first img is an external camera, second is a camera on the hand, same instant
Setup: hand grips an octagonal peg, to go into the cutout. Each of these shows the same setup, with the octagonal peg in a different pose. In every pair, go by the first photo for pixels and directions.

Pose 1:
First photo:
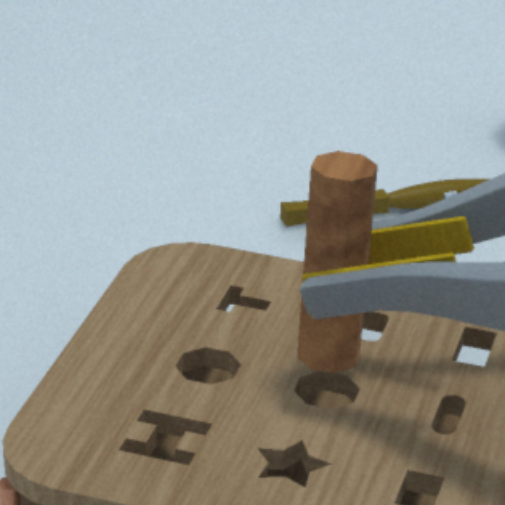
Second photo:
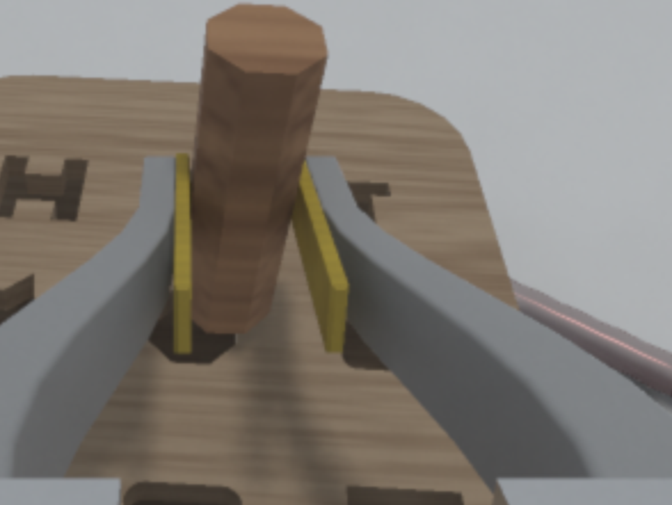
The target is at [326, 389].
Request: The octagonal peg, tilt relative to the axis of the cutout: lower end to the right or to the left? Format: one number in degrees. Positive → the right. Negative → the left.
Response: -1
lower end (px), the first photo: [328, 356]
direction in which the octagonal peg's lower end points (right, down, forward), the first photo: [-0.07, 0.83, 0.56]
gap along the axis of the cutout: 6.4 mm

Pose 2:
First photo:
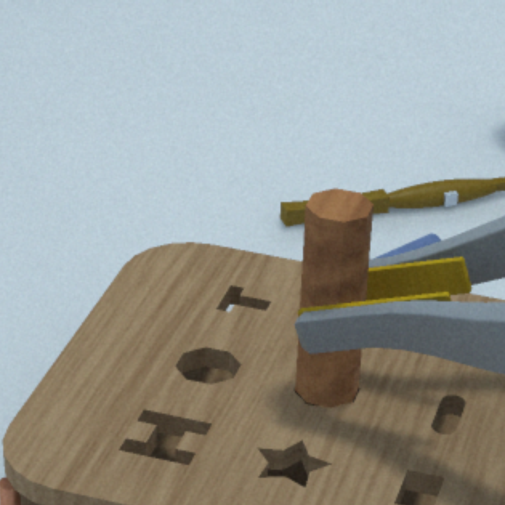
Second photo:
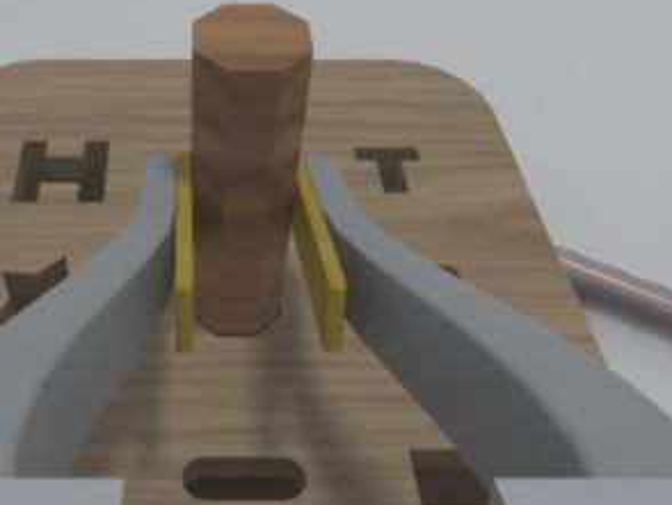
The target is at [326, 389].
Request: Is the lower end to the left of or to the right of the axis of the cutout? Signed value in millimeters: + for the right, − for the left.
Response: 0.0
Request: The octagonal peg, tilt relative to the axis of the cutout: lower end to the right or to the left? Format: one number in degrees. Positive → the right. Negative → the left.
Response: 0
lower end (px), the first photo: [327, 389]
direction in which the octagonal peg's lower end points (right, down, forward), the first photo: [-0.05, 0.80, 0.59]
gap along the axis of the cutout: 0.2 mm

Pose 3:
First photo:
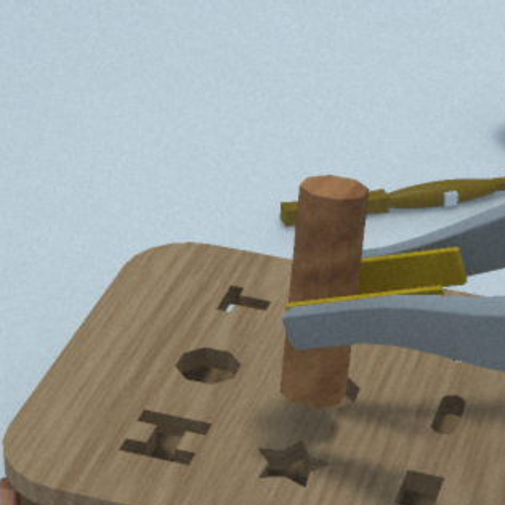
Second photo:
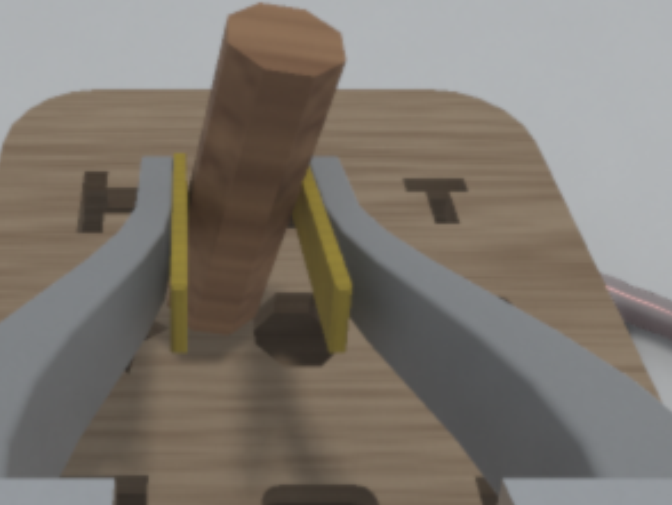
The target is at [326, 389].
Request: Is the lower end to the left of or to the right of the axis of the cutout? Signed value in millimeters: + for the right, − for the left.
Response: -3.3
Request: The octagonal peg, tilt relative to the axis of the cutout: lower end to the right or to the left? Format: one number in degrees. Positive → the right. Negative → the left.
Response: -2
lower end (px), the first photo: [313, 392]
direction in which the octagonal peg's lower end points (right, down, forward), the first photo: [-0.09, 0.88, 0.46]
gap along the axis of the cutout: 9.1 mm

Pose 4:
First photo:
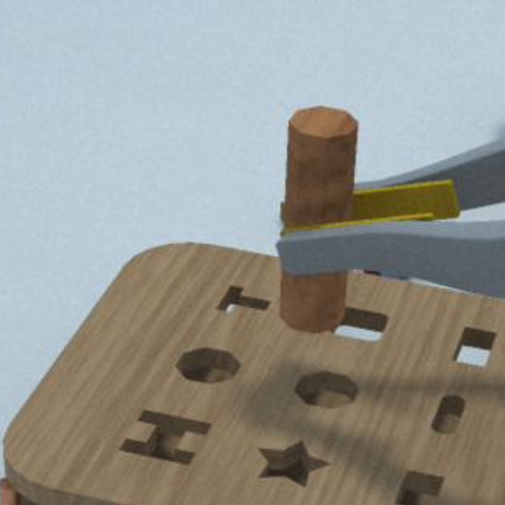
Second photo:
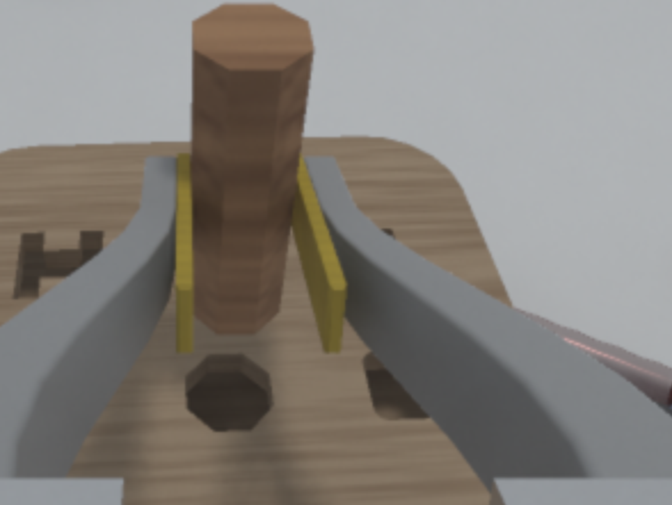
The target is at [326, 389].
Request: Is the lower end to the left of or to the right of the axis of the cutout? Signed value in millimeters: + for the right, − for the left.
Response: -4.8
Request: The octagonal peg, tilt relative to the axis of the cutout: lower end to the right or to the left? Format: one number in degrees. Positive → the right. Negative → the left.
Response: 0
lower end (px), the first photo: [311, 316]
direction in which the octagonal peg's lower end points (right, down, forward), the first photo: [-0.05, 0.81, 0.59]
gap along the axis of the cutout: 20.1 mm

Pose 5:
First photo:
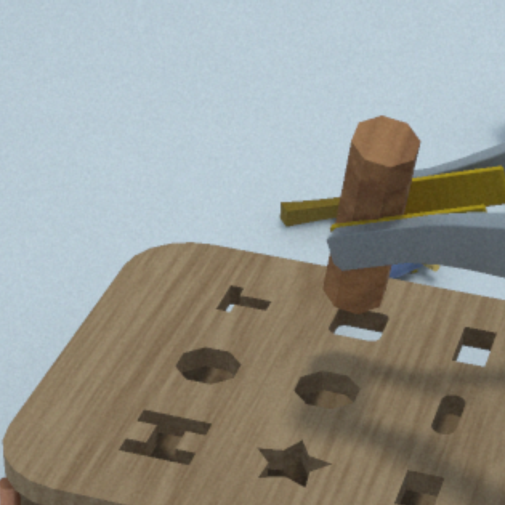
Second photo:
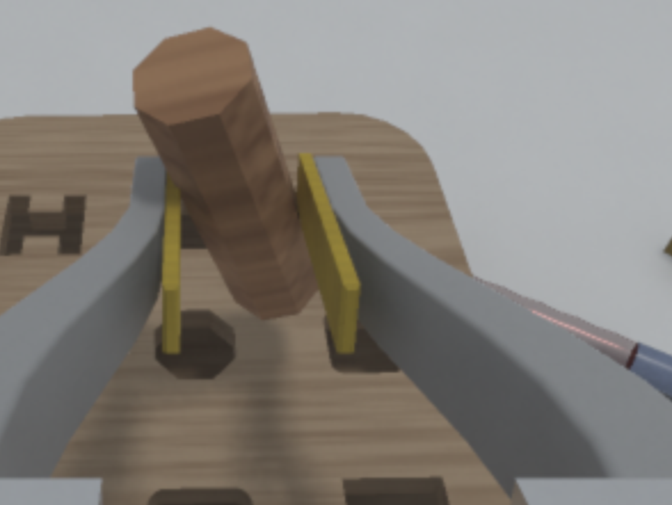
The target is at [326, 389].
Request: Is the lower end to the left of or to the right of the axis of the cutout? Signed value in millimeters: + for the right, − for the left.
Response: +5.0
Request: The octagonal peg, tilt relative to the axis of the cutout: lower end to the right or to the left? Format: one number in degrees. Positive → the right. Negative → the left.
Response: -5
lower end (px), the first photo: [354, 289]
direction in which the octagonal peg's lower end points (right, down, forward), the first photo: [-0.12, 0.57, 0.81]
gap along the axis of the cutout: 21.8 mm

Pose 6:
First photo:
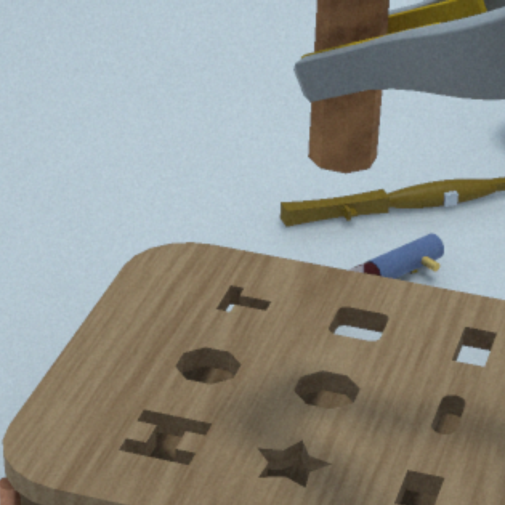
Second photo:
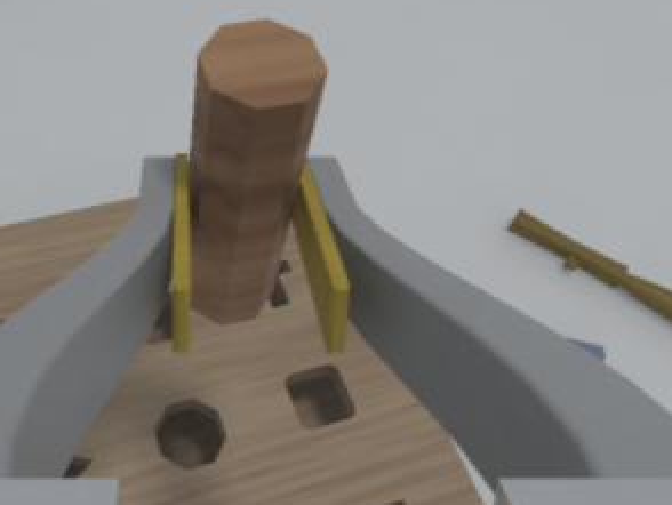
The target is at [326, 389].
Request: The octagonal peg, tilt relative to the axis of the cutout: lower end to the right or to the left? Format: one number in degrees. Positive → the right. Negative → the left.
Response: 0
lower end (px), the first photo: [342, 157]
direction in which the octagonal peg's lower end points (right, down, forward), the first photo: [-0.05, 0.80, 0.59]
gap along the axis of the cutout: 62.3 mm
